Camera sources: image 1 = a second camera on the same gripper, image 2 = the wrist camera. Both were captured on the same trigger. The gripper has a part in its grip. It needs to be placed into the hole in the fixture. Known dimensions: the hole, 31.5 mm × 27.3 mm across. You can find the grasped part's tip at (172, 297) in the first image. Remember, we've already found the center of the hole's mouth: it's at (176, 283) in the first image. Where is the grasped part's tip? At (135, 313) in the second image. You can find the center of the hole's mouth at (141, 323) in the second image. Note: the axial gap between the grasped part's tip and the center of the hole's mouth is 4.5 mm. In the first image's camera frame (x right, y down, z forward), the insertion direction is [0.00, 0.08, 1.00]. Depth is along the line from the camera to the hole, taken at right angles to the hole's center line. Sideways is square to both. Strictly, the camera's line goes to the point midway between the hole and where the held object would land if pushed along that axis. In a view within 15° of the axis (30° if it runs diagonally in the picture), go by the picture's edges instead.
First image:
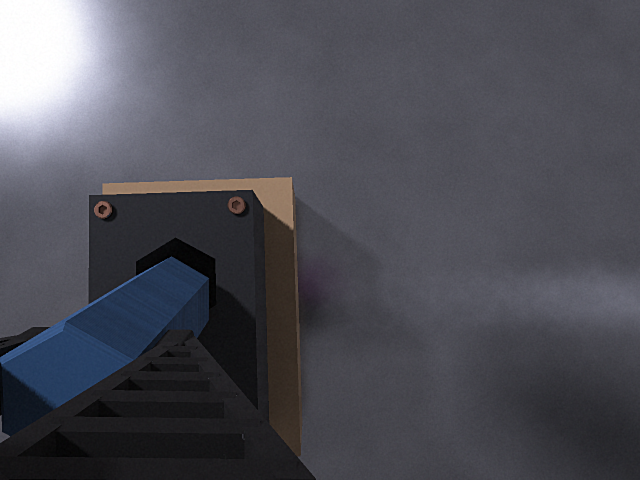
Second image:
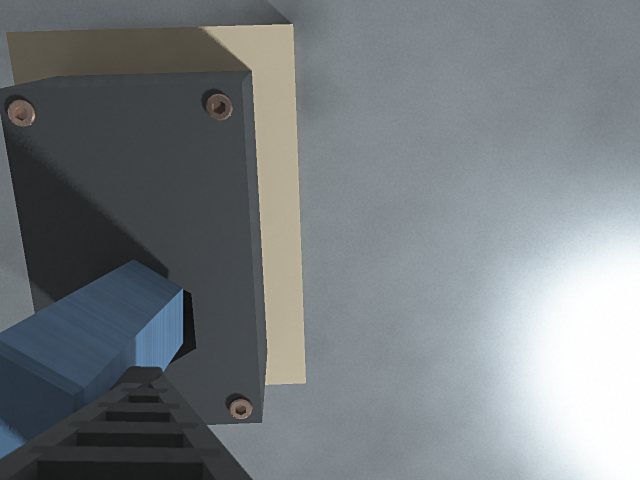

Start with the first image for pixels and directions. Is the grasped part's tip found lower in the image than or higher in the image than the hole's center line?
lower

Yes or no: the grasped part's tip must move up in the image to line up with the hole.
yes

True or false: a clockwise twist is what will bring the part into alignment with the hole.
False

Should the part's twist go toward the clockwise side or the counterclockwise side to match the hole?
counterclockwise

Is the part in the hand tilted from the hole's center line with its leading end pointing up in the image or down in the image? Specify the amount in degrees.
11 degrees up

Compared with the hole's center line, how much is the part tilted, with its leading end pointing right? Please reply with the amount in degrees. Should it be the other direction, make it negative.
-1
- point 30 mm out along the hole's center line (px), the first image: (148, 284)
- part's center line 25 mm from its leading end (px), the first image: (150, 318)
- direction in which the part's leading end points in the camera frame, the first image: [-0.02, -0.12, 0.99]
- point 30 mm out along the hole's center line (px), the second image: (112, 381)
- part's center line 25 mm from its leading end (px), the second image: (106, 339)
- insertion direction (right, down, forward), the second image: [-0.04, -0.31, 0.95]
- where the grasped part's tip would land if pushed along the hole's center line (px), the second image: (139, 306)
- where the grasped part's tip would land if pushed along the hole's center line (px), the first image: (176, 297)
